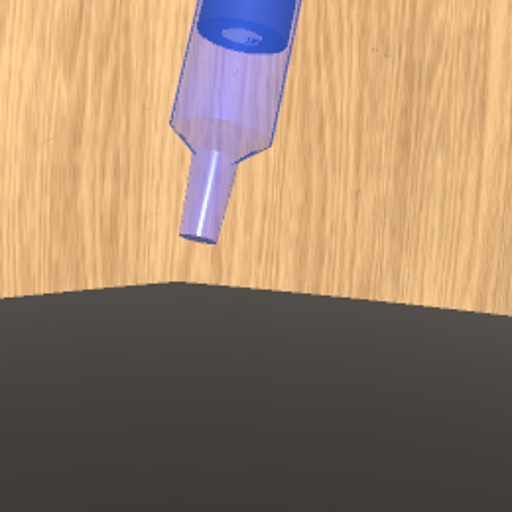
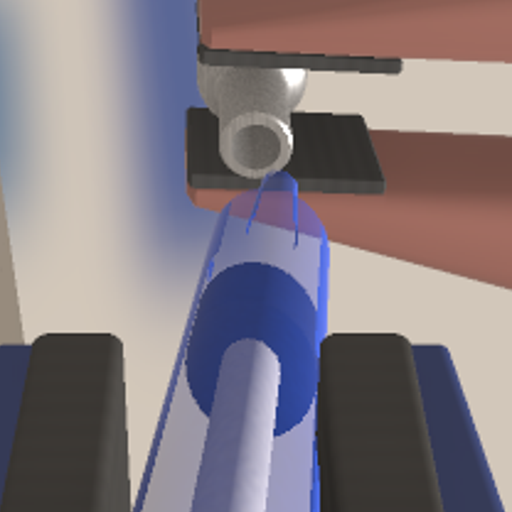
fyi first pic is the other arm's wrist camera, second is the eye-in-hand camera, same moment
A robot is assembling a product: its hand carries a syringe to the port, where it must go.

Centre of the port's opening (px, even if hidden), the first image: (176, 329)
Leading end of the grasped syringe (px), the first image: (198, 239)
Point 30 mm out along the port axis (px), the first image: (175, 88)
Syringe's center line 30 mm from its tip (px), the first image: (246, 14)
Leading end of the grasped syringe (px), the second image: (279, 189)
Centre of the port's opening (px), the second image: (256, 147)
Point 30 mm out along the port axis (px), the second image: (266, 339)
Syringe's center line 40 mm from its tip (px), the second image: (240, 429)
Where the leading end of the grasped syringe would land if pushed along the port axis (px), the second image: (274, 131)
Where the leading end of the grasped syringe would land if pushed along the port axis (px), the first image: (198, 330)
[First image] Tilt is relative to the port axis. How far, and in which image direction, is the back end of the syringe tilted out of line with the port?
12° to the right
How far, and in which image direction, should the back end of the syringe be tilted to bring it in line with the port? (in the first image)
12° to the left
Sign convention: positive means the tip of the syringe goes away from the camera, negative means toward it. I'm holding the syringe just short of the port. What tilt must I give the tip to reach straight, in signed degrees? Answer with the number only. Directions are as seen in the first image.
10
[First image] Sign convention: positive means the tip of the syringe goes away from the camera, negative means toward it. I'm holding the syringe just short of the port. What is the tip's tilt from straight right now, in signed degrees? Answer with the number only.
-10
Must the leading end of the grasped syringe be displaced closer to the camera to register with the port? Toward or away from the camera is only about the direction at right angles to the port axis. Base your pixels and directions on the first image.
No
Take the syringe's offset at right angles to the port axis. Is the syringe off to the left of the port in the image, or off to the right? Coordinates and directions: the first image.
It's off to the right.
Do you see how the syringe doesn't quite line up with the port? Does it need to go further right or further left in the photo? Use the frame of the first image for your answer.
It needs to go further left.
